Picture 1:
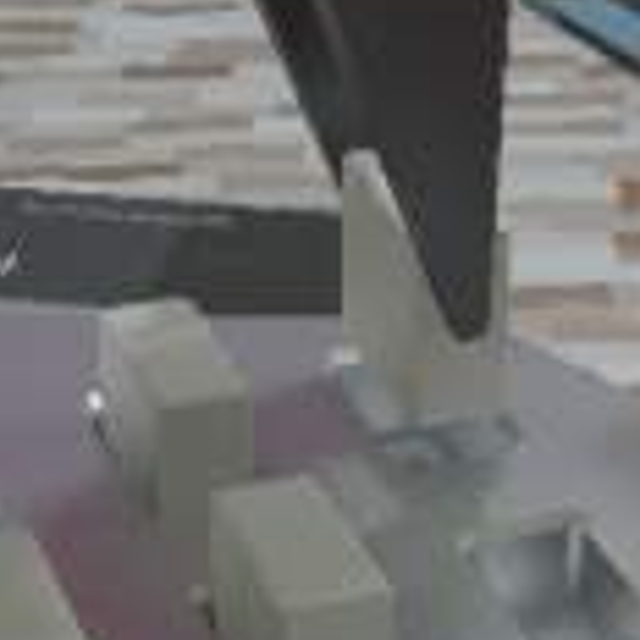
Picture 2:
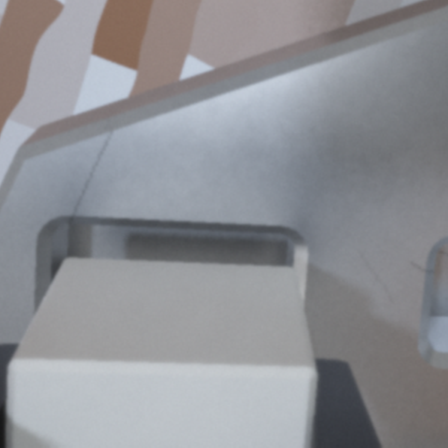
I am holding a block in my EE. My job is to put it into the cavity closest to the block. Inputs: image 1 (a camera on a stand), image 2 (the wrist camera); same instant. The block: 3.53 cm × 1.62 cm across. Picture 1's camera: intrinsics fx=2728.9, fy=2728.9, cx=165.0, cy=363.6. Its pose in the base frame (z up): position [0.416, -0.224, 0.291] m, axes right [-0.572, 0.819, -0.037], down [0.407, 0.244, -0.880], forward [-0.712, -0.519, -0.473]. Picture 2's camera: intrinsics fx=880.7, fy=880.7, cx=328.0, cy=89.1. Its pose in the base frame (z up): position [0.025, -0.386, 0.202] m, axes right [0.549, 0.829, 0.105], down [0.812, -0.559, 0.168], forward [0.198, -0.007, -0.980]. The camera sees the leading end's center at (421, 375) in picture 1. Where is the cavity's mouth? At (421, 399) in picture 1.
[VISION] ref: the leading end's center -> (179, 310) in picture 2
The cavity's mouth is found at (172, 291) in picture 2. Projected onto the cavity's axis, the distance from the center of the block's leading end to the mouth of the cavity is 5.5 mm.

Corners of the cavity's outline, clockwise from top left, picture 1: (328, 358), (433, 339), (521, 443), (408, 464)
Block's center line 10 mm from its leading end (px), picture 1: (421, 322)
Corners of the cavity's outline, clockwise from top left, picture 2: (50, 226), (297, 238), (287, 352), (45, 344)
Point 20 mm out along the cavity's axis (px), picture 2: (162, 348)
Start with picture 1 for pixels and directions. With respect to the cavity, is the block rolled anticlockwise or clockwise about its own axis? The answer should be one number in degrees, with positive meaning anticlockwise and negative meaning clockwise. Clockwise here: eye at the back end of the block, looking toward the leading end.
0.0
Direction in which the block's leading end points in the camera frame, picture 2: [-0.11, -0.16, 0.98]
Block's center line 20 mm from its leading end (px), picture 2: (170, 372)
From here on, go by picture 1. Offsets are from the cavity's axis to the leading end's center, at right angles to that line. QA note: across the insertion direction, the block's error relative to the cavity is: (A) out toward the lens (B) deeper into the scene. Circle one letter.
A
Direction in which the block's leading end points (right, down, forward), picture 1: [0.03, 0.88, 0.47]
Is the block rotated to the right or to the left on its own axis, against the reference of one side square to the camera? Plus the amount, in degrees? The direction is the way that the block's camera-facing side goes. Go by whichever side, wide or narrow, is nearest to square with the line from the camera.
21.8° right
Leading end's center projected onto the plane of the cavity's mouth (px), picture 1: (420, 404)
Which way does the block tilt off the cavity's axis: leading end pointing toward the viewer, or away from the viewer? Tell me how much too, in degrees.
0.0°
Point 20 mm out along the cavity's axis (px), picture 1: (422, 293)
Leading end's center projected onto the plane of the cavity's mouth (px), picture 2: (181, 296)
